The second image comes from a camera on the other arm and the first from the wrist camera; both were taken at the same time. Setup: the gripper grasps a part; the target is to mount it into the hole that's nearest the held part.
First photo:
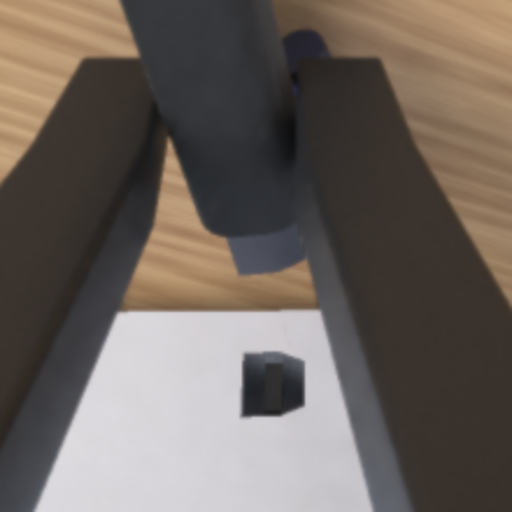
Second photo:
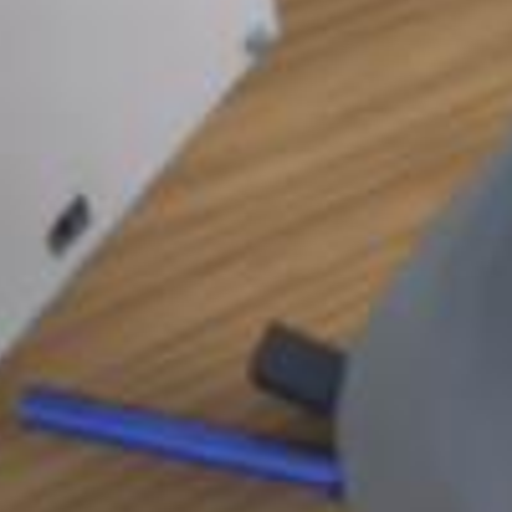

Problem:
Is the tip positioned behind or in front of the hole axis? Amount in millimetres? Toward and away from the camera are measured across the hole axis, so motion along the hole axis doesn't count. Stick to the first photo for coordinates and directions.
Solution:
Behind, 0.3 mm

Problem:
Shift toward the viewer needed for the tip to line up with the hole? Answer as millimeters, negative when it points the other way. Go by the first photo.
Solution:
0.3
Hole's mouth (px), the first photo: (273, 383)
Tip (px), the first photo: (273, 242)
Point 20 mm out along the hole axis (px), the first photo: (273, 301)
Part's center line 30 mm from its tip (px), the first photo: (220, 68)
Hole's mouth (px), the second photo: (68, 228)
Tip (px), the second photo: (261, 354)
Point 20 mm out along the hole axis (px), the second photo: (188, 306)
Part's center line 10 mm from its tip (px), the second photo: (329, 384)
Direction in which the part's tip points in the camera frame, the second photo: [-0.91, -0.40, 0.13]
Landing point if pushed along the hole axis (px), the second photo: (68, 229)
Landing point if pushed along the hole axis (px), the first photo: (273, 381)
